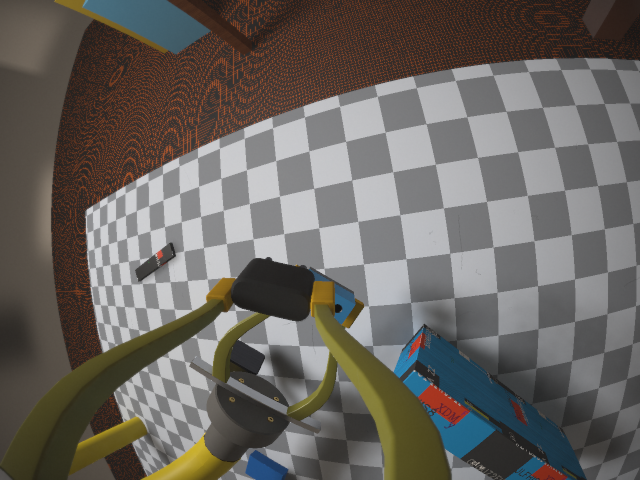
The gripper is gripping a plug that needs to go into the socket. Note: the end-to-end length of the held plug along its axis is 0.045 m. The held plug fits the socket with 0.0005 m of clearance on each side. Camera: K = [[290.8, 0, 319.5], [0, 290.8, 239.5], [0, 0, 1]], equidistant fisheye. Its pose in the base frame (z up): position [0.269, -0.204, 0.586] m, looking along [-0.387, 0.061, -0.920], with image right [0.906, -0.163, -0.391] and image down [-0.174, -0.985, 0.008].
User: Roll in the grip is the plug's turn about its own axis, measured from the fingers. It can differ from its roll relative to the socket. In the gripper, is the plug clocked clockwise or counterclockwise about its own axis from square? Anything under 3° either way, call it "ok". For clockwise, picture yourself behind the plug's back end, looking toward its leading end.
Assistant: Clockwise

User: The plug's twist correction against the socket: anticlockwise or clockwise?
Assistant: The twist correction is clockwise.

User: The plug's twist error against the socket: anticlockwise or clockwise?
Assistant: The twist error is anticlockwise.

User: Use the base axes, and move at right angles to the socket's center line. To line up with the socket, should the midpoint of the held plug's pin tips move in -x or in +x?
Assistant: +x

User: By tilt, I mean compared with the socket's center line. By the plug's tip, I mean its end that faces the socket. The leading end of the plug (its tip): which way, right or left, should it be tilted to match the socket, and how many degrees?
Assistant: Right, 2.8°

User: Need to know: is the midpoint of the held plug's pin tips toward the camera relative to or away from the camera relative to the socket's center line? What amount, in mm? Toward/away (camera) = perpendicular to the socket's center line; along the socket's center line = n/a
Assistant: Toward, 21.7 mm

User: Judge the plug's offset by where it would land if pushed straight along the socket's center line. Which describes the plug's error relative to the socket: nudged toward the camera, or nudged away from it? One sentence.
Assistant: It's nudged toward the camera.

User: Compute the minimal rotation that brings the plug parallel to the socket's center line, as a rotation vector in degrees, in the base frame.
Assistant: [-4, -1, 1]

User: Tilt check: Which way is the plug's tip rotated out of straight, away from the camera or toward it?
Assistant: The tip is rotated 3.7° toward the camera.

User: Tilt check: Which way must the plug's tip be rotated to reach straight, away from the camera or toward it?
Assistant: The tip must be rotated 3.7° away from the camera.

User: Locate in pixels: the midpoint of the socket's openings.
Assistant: [324, 301]

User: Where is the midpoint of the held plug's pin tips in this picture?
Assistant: [285, 264]

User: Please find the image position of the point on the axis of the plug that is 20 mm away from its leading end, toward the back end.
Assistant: [279, 278]

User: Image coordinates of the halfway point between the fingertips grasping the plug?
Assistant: [276, 287]

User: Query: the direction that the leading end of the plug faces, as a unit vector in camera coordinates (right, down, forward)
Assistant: [0.03, -0.25, 0.97]

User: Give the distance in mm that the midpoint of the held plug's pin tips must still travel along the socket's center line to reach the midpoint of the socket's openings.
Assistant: 20.9 mm

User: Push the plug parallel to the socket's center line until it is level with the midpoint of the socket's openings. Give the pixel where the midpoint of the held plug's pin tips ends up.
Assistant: [291, 255]
